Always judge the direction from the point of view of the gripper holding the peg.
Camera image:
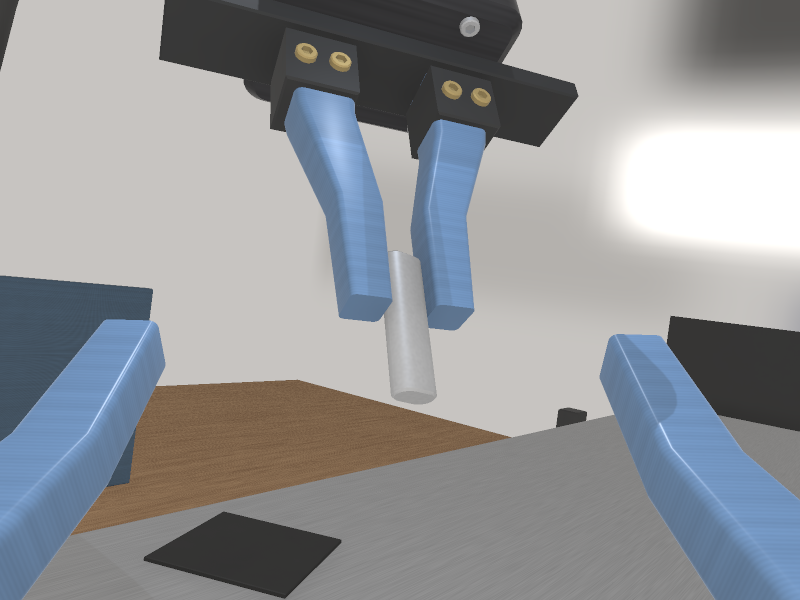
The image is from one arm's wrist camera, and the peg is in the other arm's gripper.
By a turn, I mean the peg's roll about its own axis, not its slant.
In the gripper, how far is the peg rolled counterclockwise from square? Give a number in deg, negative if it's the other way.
17

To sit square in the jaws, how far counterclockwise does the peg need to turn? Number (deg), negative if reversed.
-17
